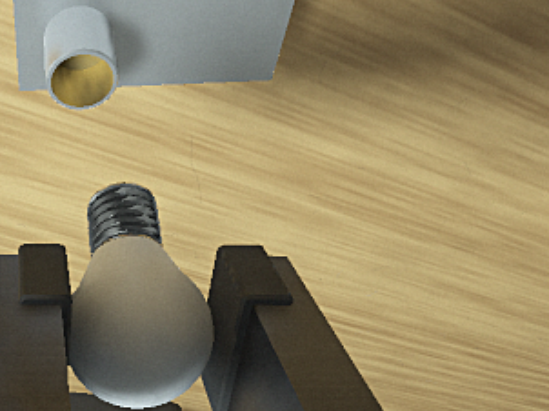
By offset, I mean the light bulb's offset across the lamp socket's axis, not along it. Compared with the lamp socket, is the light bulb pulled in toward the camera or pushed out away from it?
Pulled in

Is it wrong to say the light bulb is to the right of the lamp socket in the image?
No

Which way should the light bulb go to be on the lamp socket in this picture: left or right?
left

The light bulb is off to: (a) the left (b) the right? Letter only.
b
